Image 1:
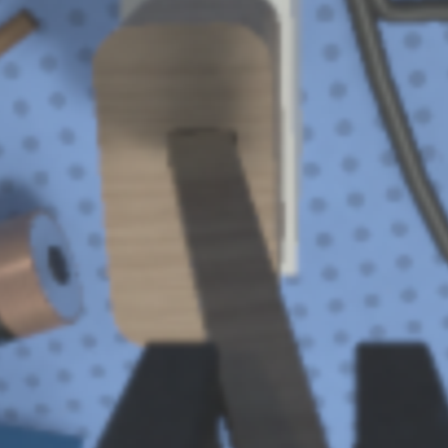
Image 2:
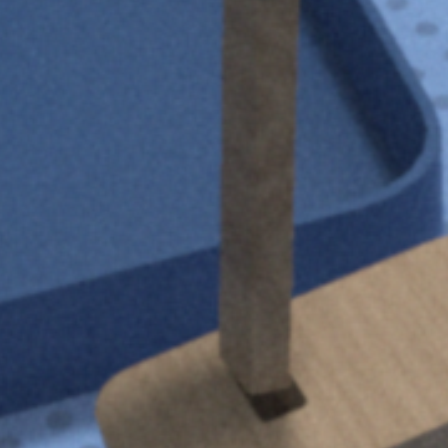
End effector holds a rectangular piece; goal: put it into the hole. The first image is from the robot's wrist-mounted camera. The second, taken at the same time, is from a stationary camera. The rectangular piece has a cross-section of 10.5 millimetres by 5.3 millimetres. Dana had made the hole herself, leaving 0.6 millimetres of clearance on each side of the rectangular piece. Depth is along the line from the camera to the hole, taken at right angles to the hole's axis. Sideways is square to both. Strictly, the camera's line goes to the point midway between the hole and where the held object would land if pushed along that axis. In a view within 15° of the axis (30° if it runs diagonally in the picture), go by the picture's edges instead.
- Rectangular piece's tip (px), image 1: [199, 146]
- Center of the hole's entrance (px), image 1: [201, 149]
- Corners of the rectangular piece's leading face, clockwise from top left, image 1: [166, 135], [231, 129], [232, 157], [167, 164]
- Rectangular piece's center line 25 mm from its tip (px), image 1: [222, 236]
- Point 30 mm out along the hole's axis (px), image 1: [179, 208]
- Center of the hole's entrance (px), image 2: [267, 384]
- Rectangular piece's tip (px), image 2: [253, 370]
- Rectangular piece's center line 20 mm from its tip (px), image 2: [256, 222]
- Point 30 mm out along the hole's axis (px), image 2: [229, 208]
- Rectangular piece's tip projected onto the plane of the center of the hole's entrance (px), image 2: [257, 388]
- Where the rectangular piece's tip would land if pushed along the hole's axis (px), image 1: [201, 141]
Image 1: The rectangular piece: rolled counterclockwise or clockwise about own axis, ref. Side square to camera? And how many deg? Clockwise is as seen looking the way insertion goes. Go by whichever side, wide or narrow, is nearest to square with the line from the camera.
10° clockwise
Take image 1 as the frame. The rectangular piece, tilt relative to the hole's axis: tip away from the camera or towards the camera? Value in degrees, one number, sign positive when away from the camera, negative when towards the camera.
-10
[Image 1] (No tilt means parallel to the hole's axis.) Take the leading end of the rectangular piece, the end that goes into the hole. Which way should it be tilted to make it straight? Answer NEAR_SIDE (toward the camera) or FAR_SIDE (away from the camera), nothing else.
FAR_SIDE
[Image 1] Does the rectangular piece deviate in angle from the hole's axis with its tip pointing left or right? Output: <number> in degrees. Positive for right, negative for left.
-18
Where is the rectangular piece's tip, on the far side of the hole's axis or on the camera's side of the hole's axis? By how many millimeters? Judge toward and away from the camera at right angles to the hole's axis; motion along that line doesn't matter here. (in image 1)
1 mm to the camera's side
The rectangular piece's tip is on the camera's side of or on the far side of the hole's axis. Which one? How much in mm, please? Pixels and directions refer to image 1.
1 mm to the camera's side
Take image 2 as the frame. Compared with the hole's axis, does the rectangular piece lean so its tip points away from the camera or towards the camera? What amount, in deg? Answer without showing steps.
16° towards
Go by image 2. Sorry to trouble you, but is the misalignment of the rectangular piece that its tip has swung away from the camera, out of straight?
No
